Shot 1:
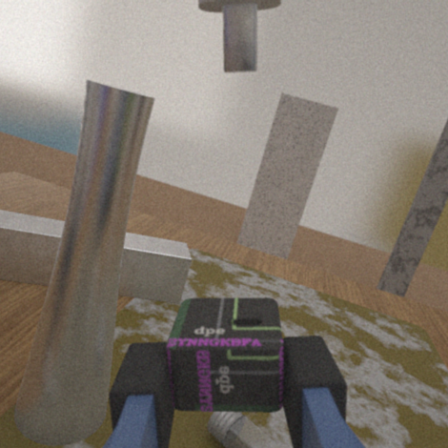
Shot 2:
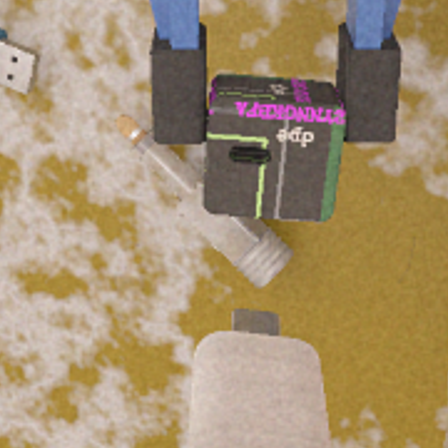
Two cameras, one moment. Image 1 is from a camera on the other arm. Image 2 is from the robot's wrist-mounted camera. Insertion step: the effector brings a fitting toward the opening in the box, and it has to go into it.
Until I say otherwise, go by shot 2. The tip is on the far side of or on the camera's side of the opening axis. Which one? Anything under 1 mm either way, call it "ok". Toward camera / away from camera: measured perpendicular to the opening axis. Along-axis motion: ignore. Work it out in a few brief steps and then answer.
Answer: Shot 2: tip at [255, 316], opening at [250, 155]
Shot 1: tip at [240, 71], opening at [245, 321]
Let g be the gap along the axis, d the offset away from shot 2's camera, and s the offset to the right in shot 2
s ≈ -1.0 mm
In shot 2 it looks 22.0 mm out along the axis: 0.34 g + 0.94 d + 0.01 s = 22.0
In shot 1 it looks 48.8 mm out along the axis: 0.87 g + 0.49 d - 0.06 s = 48.8
Solving: g = 53.8 mm, d = 4.0 mm
=> far side
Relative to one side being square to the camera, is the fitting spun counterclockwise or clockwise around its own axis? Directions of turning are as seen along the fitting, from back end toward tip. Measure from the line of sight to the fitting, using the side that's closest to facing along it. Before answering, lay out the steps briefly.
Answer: Across its tip, its midline runs from [231, 313] to [279, 319]
Square to the camera, that would run from [231, 317] to [279, 315]
So it's rolled about 10° clockwise
=> clockwise
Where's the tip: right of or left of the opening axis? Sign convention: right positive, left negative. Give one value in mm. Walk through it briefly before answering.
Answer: Tip at [255, 316], opening at [250, 155]
Gap along the axis ≈ 53.9 mm
Pushed straight in, it lands at [246, 175]
Its miss has a component of 5.4 px left
Scale that way ≈ 5.45 px/mm
Offset = 5.4 / 5.45 = 1.0 mm
=> -1.0
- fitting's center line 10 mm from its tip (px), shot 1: [239, 16]
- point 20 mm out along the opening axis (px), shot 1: [242, 238]
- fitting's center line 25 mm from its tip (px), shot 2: [258, 424]
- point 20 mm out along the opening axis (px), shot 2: [253, 196]
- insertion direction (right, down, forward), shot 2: [-0.01, -0.42, 0.91]
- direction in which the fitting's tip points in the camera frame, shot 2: [0.00, -0.44, 0.90]
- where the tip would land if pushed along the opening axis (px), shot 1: [247, 312]
